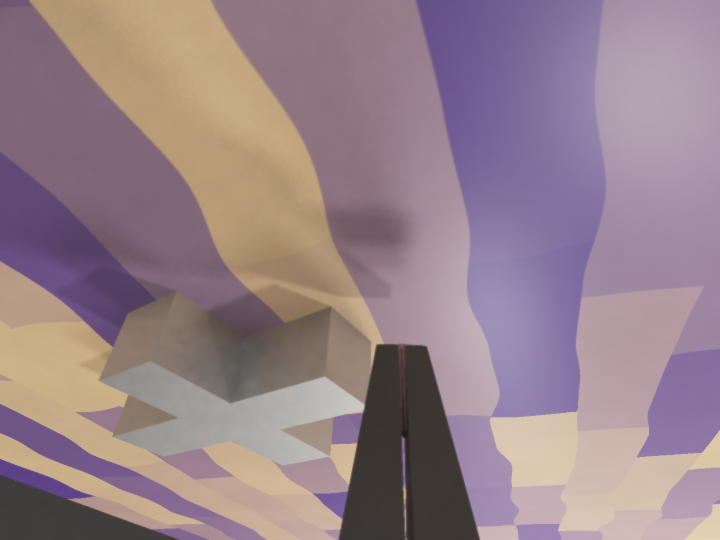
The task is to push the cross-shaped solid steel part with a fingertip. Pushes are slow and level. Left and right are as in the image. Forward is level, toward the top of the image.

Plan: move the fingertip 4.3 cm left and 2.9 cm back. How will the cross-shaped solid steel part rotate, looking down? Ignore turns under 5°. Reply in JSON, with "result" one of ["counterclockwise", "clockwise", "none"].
{"result": "none"}
